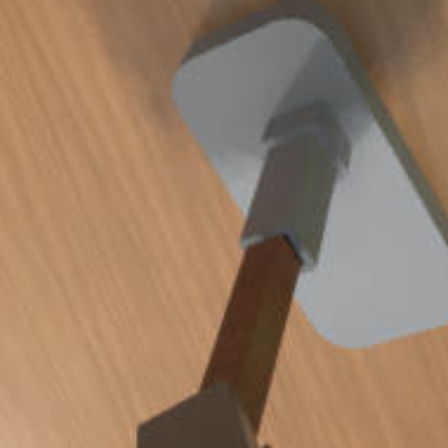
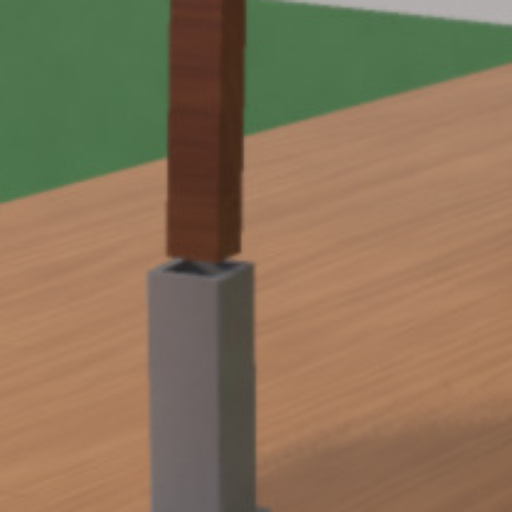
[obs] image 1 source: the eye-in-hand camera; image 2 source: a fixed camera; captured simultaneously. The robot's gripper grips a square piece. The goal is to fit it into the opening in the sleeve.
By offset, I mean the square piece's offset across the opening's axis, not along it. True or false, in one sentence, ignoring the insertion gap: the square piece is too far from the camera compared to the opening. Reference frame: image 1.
False, it is not too far from the camera.
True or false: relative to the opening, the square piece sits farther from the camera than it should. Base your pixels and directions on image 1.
False
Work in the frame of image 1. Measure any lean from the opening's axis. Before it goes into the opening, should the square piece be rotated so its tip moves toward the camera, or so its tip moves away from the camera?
It should be rotated so its tip moves toward the camera.
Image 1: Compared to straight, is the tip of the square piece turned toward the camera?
No
